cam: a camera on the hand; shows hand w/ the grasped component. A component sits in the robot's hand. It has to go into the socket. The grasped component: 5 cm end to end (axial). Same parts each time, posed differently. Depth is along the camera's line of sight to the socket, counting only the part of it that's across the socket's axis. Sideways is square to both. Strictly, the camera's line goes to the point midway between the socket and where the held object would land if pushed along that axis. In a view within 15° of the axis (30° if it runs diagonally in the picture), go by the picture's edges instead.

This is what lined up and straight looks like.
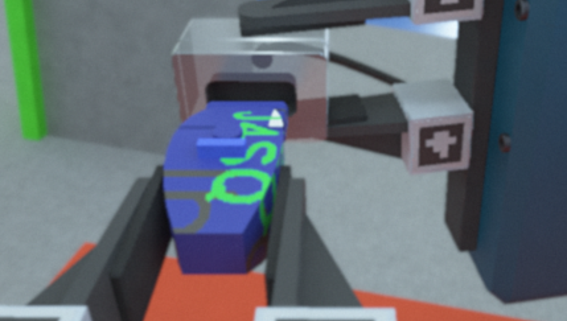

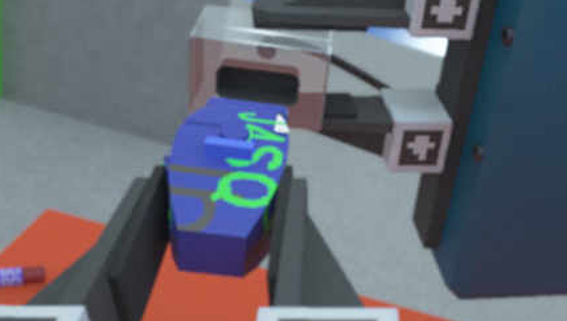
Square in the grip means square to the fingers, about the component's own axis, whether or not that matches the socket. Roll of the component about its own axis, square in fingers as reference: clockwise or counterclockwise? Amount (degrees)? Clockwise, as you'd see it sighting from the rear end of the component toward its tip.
Clockwise, 8°
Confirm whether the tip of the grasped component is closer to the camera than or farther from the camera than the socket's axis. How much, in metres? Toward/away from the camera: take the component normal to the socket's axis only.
Closer, 0.0033 m
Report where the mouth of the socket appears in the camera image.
[257, 86]

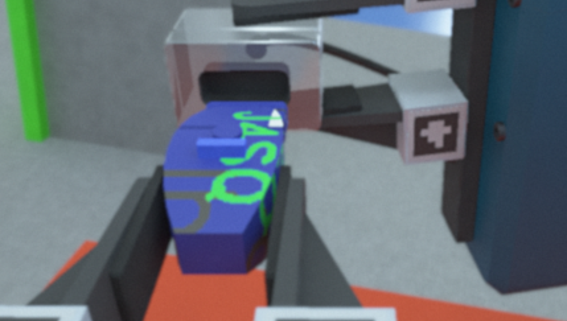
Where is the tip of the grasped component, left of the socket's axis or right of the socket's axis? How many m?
Right, 0.0021 m
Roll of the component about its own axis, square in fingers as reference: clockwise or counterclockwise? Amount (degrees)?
0°
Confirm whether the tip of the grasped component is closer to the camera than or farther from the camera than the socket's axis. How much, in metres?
Farther, 0.0015 m
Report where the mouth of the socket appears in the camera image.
[244, 89]

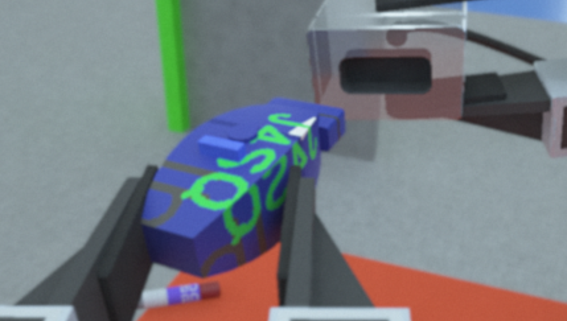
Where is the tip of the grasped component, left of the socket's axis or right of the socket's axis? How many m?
Left, 0.0126 m
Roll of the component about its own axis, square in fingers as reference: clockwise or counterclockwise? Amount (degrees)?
Counterclockwise, 4°
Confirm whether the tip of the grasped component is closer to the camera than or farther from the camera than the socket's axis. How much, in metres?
Farther, 0.0086 m
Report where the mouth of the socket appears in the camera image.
[385, 75]

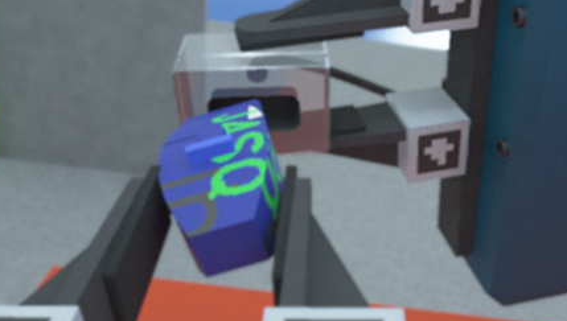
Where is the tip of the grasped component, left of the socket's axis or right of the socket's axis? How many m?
Left, 0.0065 m
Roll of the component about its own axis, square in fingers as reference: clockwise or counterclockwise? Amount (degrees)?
Counterclockwise, 13°
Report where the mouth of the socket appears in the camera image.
[254, 114]

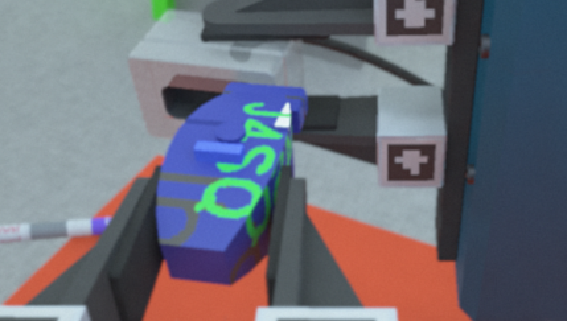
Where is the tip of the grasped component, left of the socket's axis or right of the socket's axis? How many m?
Right, 0.0106 m
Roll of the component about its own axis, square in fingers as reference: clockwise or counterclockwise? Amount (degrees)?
Counterclockwise, 1°
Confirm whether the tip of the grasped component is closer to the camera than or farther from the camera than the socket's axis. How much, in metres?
Closer, 0.0138 m
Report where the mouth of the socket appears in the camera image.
[205, 106]

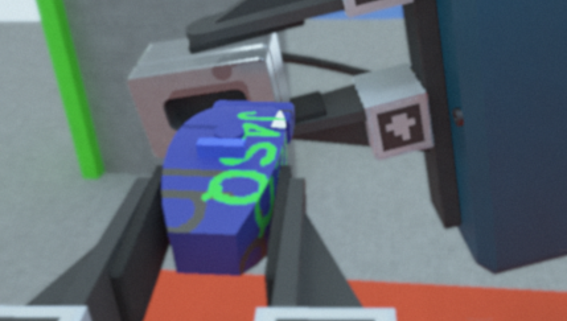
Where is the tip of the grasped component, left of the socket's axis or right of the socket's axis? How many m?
Right, 0.0108 m
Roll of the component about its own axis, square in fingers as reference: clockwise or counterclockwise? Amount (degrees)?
0°
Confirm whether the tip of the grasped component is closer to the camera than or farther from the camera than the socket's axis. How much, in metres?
Closer, 0.0113 m
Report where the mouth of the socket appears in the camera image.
[207, 110]
